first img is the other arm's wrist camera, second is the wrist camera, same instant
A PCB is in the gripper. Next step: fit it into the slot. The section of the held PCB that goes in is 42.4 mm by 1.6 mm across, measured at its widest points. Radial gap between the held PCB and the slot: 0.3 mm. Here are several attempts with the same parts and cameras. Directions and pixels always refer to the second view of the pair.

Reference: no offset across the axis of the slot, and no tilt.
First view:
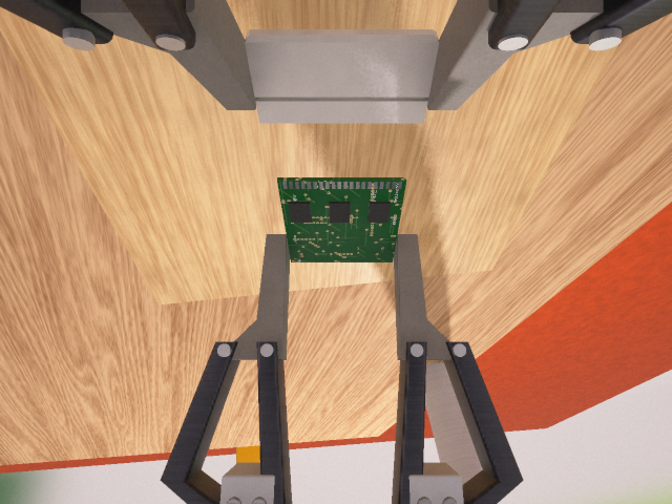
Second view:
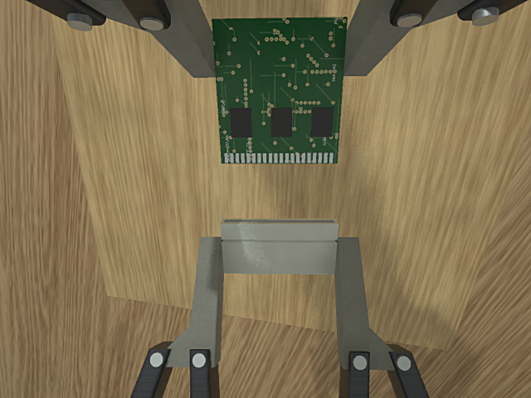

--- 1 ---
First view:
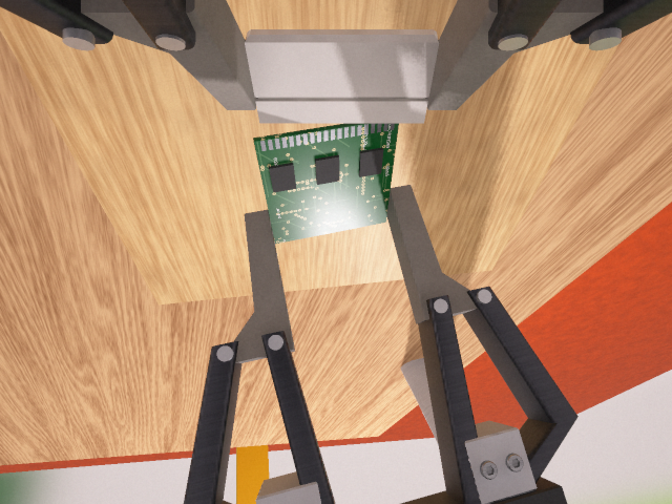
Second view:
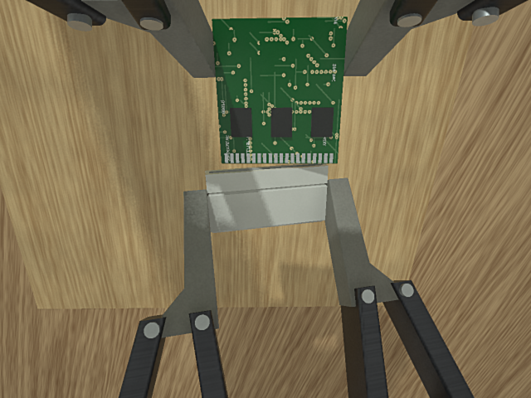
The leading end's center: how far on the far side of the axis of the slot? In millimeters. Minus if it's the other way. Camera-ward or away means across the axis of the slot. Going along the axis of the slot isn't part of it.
-0.7
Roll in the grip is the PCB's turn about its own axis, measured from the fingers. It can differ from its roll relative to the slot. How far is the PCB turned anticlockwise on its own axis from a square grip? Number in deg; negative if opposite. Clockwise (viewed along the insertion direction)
-1
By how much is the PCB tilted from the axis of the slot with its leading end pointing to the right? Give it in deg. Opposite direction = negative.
0
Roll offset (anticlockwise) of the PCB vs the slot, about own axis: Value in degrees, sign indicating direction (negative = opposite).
-14
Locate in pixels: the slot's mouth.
(267, 168)

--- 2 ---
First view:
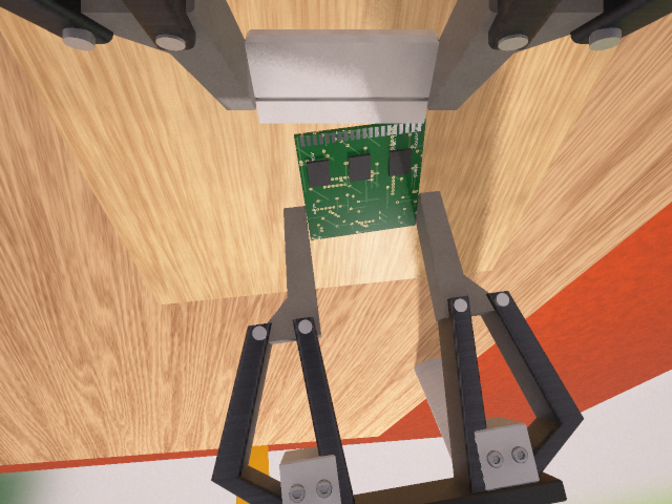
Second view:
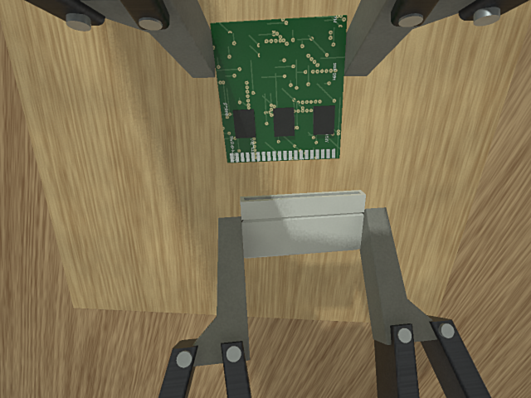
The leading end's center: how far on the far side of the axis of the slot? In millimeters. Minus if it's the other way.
8.9
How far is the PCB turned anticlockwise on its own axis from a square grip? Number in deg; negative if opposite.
0
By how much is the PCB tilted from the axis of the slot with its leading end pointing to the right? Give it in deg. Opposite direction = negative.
2
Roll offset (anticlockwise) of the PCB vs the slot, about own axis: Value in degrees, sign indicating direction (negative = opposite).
-9
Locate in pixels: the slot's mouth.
(303, 195)

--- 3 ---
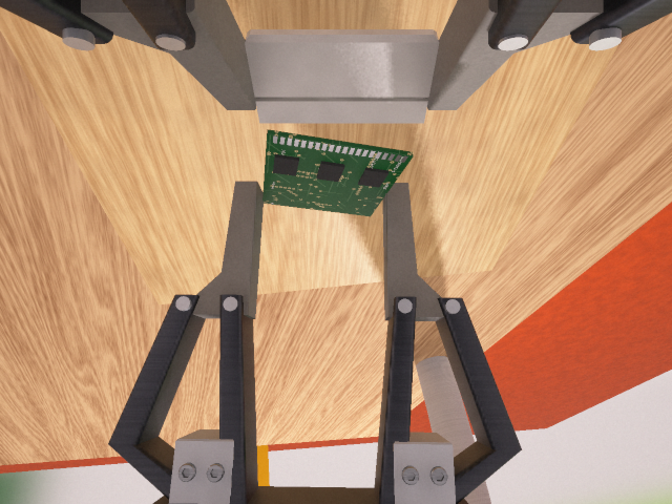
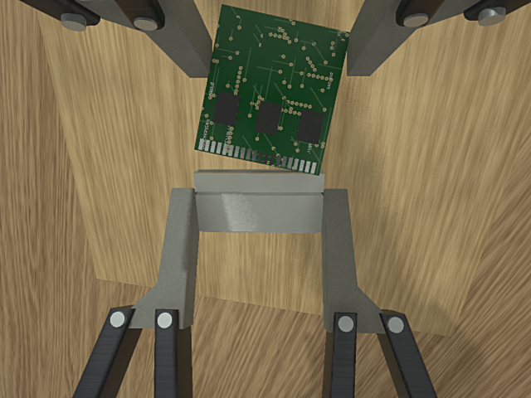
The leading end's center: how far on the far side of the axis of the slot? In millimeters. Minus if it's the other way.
-5.2
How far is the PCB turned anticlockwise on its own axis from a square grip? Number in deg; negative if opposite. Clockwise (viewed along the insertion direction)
2
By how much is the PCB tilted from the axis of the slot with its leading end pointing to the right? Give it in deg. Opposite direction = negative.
-13
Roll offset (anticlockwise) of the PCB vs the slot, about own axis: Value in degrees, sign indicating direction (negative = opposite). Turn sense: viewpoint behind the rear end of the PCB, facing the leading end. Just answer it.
1
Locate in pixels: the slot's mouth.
(258, 171)

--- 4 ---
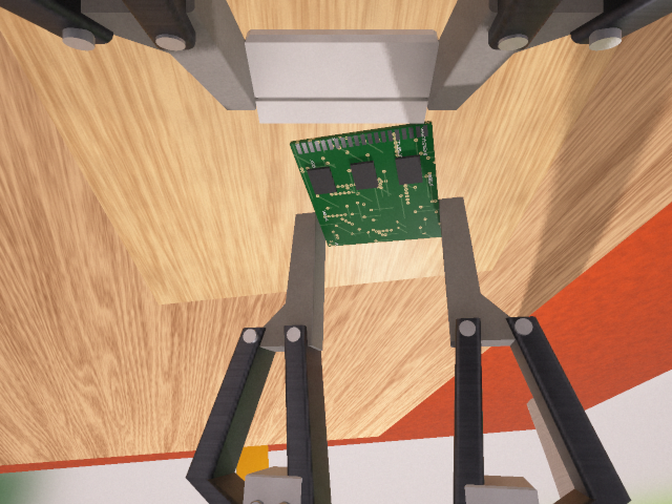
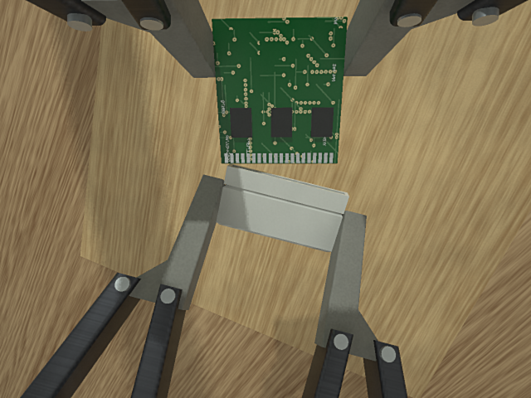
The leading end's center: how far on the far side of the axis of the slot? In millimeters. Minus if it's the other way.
0.0
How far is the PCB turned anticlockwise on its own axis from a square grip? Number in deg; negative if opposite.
0
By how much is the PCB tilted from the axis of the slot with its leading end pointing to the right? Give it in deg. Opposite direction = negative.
13
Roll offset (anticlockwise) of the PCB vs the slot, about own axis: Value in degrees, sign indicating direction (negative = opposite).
5
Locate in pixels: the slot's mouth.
(288, 179)
